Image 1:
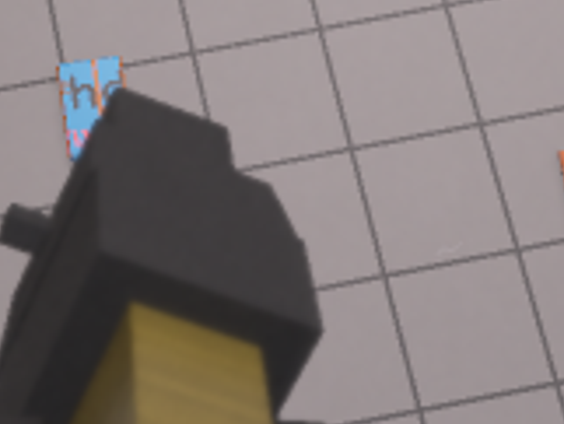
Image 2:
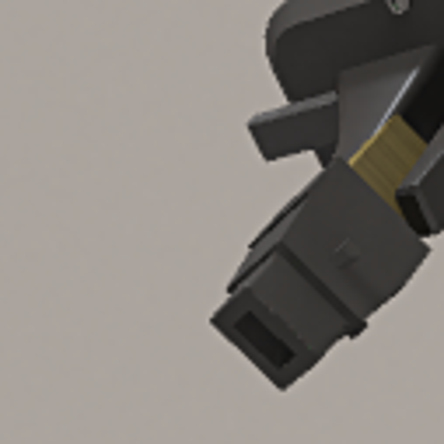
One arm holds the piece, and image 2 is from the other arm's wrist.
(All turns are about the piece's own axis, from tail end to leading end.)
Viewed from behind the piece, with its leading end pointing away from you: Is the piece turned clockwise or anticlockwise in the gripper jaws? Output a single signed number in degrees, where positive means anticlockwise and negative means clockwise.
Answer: -22
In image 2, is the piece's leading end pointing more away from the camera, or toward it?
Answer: toward
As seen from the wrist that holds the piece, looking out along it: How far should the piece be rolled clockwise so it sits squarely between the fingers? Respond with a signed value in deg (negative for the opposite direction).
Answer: -22
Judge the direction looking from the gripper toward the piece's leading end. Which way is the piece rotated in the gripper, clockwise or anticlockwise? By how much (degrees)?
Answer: clockwise, 22°
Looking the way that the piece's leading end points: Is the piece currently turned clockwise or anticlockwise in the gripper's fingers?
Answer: clockwise
